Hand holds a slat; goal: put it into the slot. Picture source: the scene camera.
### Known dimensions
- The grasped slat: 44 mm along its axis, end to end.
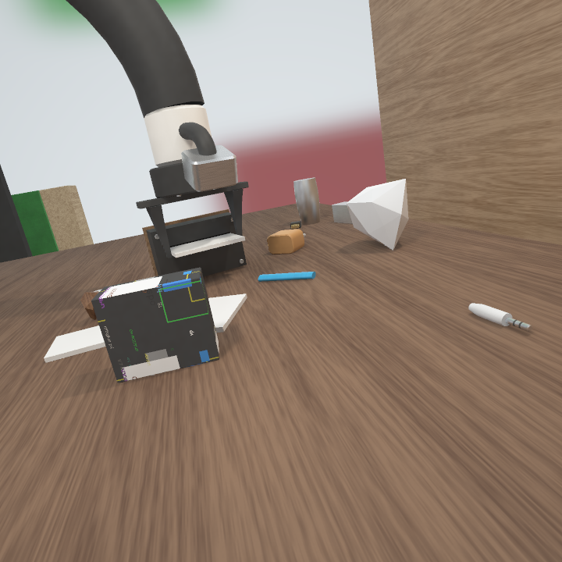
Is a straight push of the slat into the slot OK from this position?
Yes. It's lined up and straight, so guide it straight in.
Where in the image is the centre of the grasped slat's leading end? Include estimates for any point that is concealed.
[199, 242]
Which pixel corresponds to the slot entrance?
[199, 241]
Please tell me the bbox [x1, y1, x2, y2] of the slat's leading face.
[166, 233, 231, 252]
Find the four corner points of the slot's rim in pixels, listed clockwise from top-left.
[165, 247], [230, 232], [231, 236], [166, 252]
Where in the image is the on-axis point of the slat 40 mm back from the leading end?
[210, 246]
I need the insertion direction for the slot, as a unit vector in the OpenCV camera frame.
[-0.43, -0.18, 0.89]
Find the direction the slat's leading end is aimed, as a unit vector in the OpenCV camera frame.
[-0.42, -0.18, 0.89]
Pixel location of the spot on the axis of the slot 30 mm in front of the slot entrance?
[207, 244]
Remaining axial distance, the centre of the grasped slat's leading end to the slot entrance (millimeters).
Hard to tell at this size: probably 0 to 30 mm. A closer look would help.
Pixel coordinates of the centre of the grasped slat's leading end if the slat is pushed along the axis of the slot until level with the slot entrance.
[199, 242]
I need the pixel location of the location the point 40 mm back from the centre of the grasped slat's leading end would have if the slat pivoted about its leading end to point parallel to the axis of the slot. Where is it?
[210, 246]
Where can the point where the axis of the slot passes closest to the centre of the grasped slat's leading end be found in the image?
[200, 242]
